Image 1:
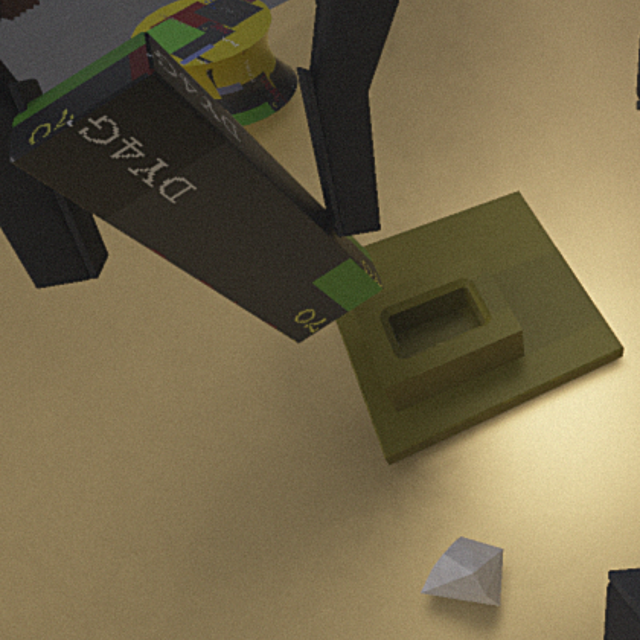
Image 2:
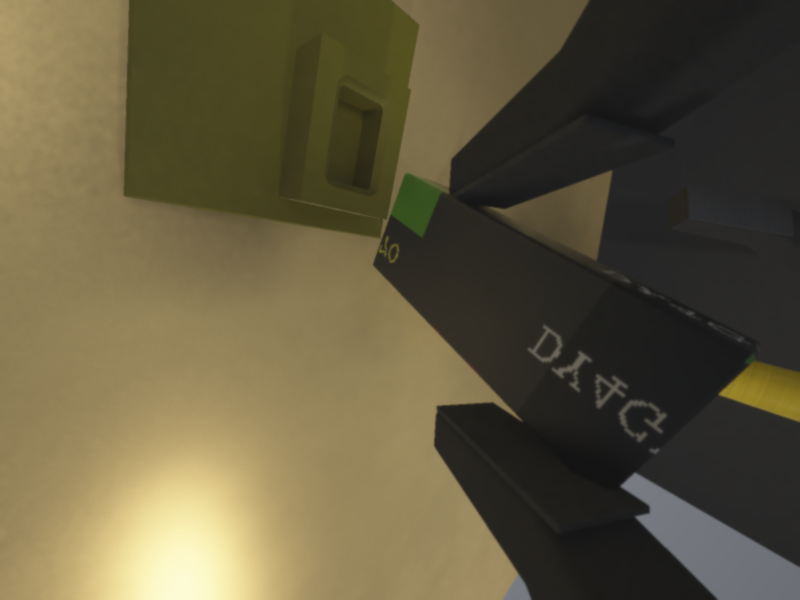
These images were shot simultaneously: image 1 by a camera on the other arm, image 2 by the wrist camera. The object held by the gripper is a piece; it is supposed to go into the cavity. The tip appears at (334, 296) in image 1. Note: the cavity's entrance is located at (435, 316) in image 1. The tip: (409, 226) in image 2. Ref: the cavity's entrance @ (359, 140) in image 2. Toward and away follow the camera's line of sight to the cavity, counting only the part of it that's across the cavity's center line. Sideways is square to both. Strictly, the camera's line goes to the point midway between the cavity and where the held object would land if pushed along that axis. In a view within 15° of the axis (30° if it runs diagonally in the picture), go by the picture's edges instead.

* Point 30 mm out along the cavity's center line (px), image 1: (414, 251)
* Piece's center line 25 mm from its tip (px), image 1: (260, 237)
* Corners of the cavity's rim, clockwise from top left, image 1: (385, 313), (465, 281), (486, 319), (402, 354)
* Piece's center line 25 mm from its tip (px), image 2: (475, 274)
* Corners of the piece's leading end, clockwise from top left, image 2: (405, 173), (445, 187), (412, 268), (372, 264)
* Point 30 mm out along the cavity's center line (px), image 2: (432, 132)
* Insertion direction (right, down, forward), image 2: [-0.66, -0.27, 0.70]
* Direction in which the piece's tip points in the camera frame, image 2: [-0.53, -0.53, 0.66]
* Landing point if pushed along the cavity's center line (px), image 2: (352, 215)
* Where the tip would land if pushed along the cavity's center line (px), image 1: (364, 350)
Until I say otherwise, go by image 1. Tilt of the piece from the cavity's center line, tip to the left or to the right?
Right
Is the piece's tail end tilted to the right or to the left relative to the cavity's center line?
Left
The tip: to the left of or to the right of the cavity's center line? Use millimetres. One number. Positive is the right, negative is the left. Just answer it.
-22
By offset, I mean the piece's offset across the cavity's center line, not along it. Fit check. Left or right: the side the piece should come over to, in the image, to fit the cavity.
Right
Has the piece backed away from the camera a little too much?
No
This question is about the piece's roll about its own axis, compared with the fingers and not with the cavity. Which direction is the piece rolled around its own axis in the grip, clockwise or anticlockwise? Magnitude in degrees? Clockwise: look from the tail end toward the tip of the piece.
1 degree anticlockwise
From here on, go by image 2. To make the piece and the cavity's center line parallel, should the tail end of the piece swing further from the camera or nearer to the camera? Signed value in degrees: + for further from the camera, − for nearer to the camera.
8
